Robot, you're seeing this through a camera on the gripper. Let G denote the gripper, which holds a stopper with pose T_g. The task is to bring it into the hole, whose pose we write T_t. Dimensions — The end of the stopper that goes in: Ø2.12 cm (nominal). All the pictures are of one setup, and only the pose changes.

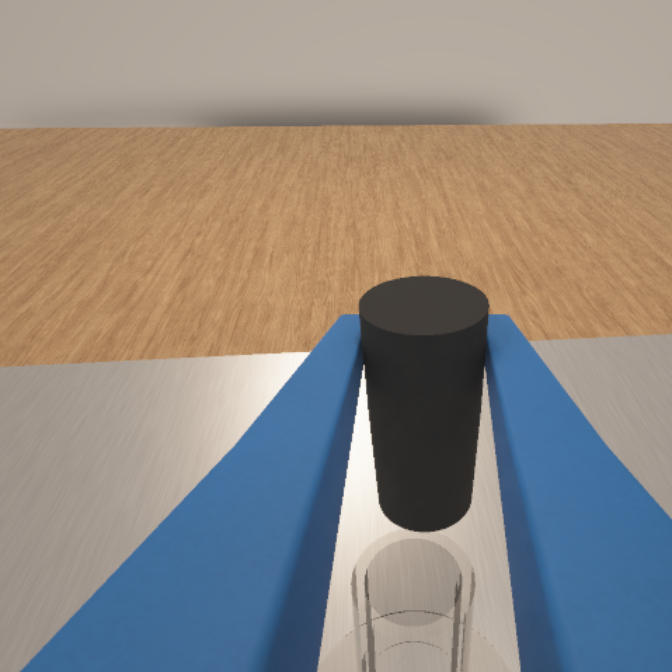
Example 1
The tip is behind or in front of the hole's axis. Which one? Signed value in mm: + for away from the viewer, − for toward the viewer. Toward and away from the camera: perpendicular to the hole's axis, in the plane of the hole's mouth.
0.2
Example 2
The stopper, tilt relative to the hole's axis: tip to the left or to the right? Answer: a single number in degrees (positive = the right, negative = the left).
1

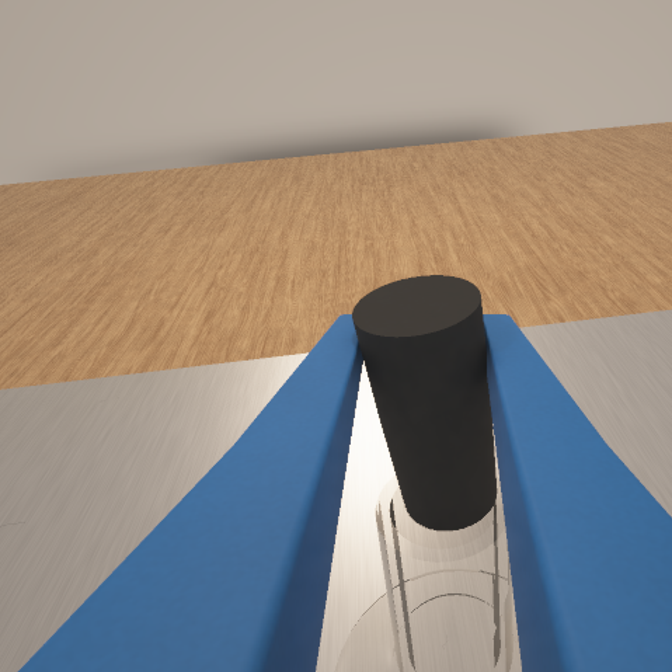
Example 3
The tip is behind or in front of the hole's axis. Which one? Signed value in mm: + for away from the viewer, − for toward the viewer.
0.5
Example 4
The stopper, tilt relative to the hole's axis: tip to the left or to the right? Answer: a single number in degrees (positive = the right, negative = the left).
5

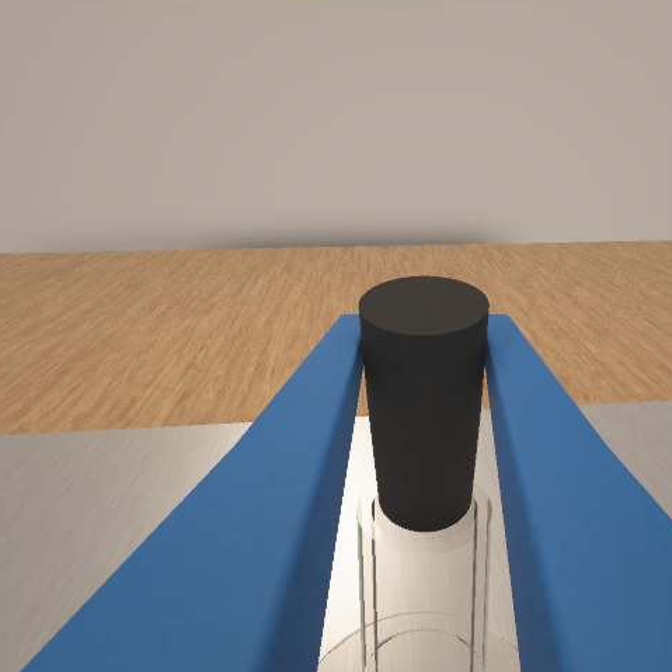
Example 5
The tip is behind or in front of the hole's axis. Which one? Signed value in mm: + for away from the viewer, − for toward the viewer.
0.0
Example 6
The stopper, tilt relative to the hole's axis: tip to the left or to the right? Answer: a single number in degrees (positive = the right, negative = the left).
0

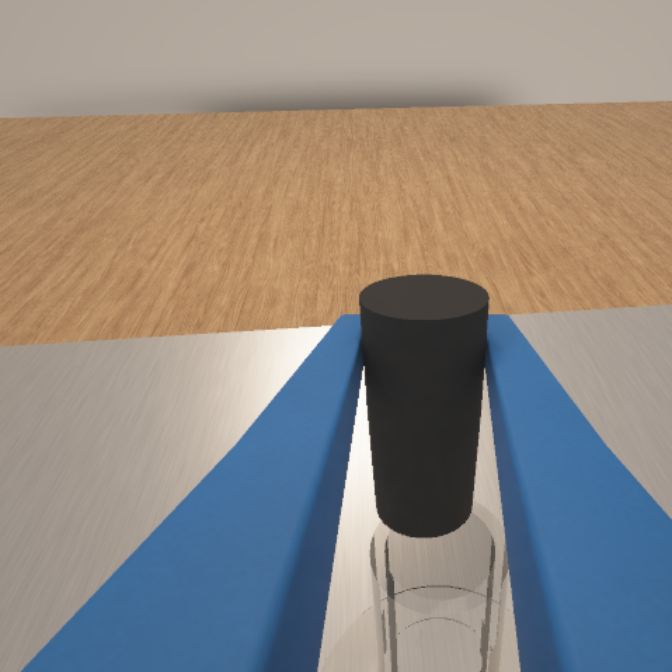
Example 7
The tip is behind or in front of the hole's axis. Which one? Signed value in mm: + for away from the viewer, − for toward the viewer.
4.3
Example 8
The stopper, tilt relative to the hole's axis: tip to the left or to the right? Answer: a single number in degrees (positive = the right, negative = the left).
0

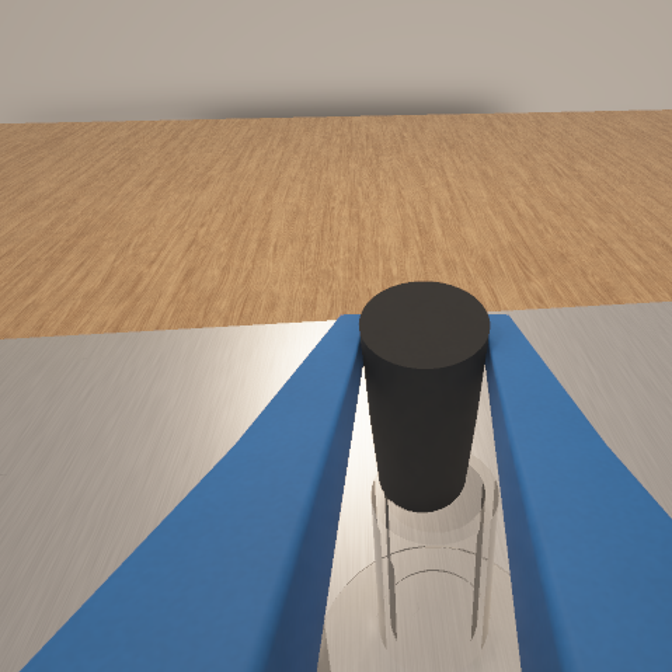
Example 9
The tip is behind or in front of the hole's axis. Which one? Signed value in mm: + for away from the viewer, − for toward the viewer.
2.0
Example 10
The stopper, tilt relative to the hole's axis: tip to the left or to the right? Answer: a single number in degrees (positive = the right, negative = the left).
-1

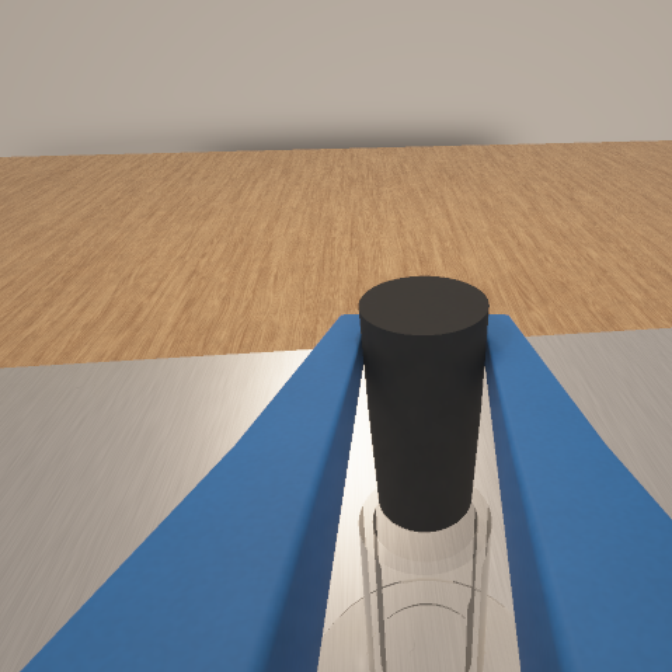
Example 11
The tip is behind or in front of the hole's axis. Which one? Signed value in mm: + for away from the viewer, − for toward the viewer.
0.0
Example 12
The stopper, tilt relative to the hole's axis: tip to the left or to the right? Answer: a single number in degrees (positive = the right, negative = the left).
0

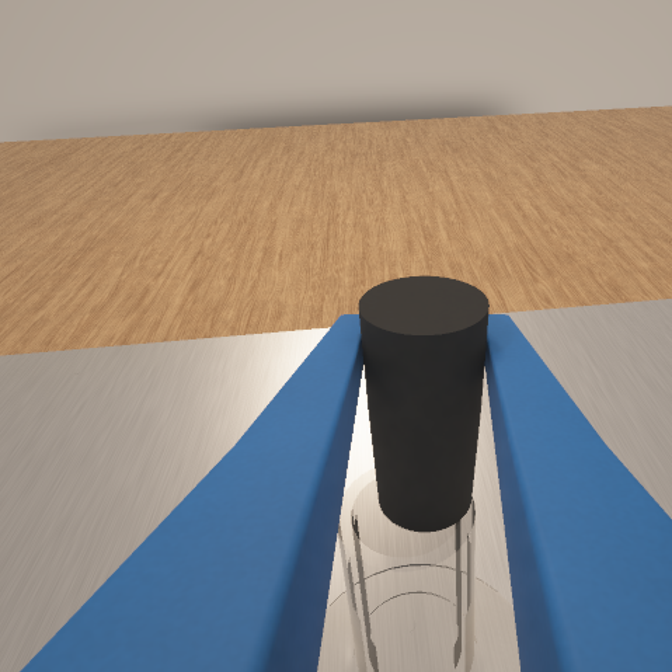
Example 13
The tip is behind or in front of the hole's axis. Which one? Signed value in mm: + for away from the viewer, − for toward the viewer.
2.9
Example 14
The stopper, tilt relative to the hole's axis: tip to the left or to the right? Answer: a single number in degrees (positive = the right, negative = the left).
-2
